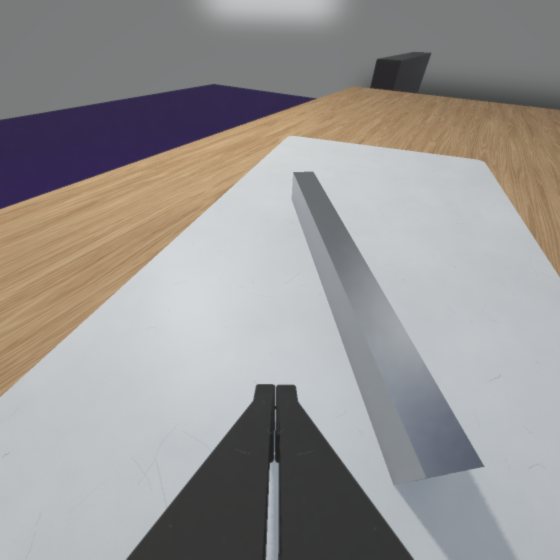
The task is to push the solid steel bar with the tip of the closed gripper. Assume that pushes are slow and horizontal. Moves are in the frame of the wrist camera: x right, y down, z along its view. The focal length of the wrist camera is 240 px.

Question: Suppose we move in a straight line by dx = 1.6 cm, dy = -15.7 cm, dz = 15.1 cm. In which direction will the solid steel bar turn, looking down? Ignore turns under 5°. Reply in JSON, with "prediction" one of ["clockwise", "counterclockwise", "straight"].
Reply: {"prediction": "straight"}

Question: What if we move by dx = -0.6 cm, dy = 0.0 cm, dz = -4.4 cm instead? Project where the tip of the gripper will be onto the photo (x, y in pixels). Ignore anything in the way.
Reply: (252, 465)

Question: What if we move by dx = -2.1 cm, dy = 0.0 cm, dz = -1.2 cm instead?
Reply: (225, 408)

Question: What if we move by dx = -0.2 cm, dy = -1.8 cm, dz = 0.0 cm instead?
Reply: (272, 357)

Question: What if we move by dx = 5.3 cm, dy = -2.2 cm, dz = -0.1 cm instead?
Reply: (385, 349)
